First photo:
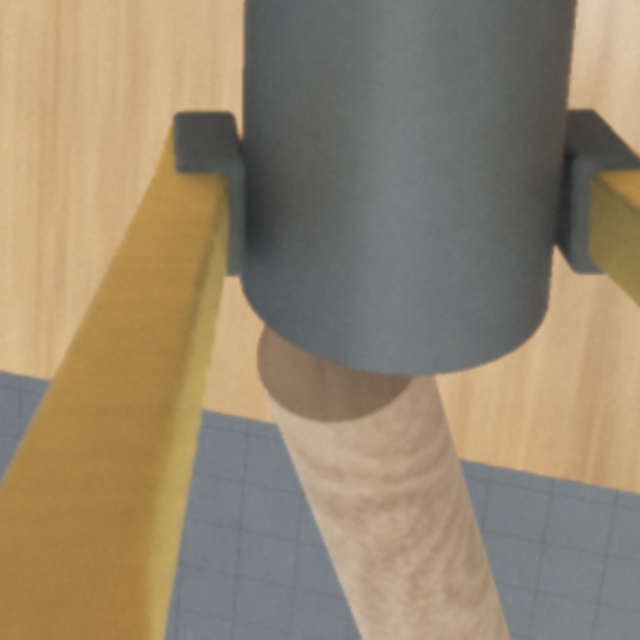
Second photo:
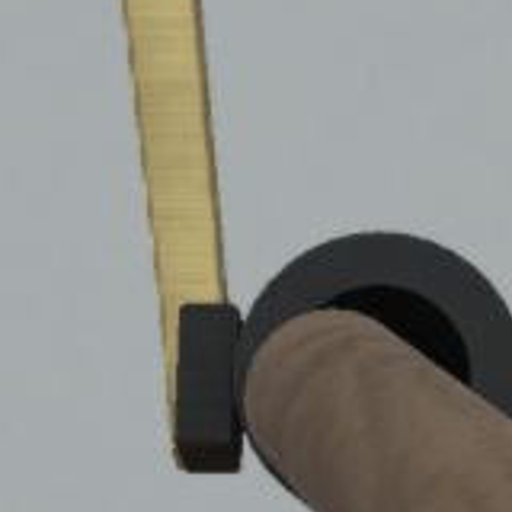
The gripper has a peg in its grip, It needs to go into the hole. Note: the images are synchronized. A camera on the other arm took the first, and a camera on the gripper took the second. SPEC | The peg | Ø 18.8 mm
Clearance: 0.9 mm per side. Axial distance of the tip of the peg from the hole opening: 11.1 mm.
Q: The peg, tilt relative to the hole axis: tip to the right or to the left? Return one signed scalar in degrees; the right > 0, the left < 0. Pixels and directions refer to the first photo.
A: -13
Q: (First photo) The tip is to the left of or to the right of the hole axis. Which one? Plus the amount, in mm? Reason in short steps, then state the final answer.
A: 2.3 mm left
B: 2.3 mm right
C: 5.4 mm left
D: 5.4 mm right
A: Tip at (338, 347), hole at (392, 280)
Gap along the axis ≈ 11.1 mm
Pushed straight in, it lands at (342, 262)
Its miss has a component of 50.8 px to the left
Scale that way ≈ 9.36 px/mm
Offset = 50.8 / 9.36 = 5.4 mm
Answer: C
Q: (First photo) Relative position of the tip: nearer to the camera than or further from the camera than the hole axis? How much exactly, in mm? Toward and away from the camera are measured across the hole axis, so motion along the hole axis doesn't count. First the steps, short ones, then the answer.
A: Tip at (338, 347), hole at (392, 280)
Gap along the axis ≈ 11.1 mm
Pushed straight in, it lands at (342, 262)
Its miss has a component of 13.1 px further from the camera
Scale that way ≈ 5.37 px/mm
Offset = 13.1 / 5.37 = 2.4 mm
Answer: 2.4 mm further
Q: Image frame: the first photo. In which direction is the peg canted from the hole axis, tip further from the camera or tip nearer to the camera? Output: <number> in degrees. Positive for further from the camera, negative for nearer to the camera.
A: -19
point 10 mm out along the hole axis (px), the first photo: (387, 357)
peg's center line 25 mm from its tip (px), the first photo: (380, 470)
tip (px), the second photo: (329, 395)
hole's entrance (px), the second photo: (378, 375)
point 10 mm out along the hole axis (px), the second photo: (376, 366)
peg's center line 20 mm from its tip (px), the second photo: (374, 436)
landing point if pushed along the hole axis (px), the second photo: (334, 404)
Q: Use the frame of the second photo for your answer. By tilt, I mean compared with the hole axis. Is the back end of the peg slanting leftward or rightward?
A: It slants rightward.
